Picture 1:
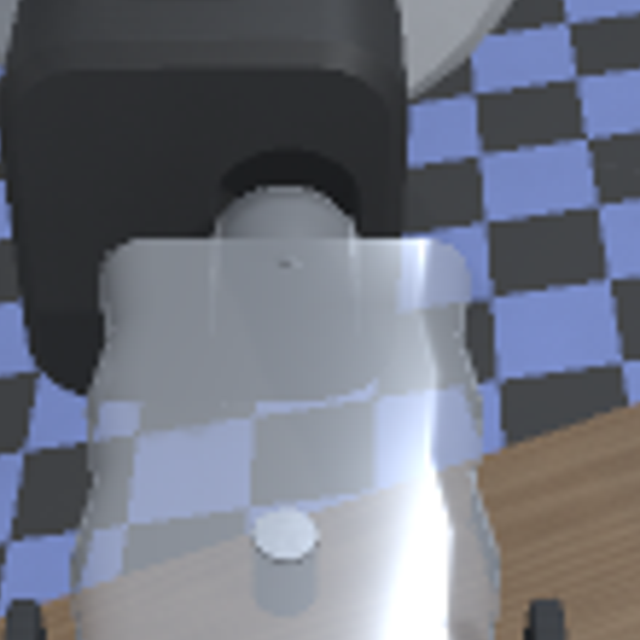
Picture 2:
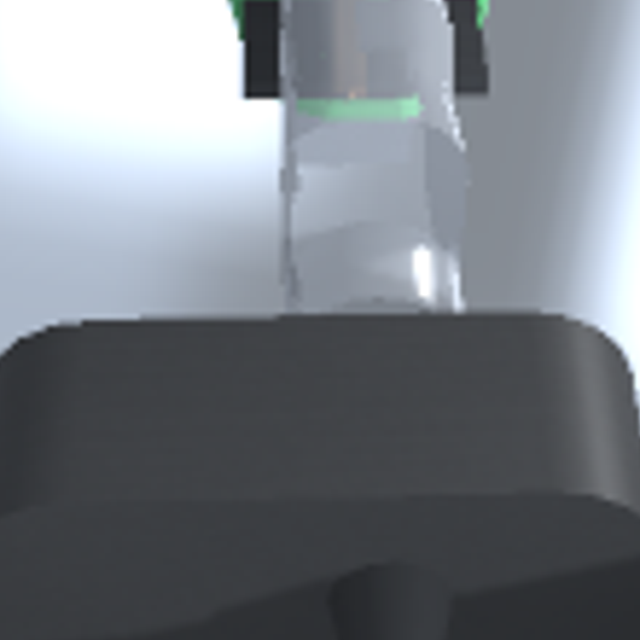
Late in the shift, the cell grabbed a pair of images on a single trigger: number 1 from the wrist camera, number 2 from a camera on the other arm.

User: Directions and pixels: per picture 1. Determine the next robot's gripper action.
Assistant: It's lined up and straight, so slide it straight in.
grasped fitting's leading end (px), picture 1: x=284, y=239
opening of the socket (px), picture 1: x=287, y=207
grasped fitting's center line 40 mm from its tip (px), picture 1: x=285, y=611
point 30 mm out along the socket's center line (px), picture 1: x=288, y=461
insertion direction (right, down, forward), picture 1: [-0.03, -0.74, 0.67]
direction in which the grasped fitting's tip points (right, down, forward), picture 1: [-0.03, -0.74, 0.67]
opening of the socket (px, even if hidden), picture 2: x=379, y=402
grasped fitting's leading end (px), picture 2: x=376, y=357
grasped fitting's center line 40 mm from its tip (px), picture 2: x=356, y=12
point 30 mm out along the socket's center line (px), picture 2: x=362, y=116
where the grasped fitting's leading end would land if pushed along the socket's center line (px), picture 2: x=378, y=404
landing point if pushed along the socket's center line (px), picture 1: x=284, y=207
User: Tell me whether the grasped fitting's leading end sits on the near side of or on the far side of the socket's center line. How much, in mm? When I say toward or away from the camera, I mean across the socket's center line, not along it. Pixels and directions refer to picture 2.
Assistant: far side, 0.3 mm
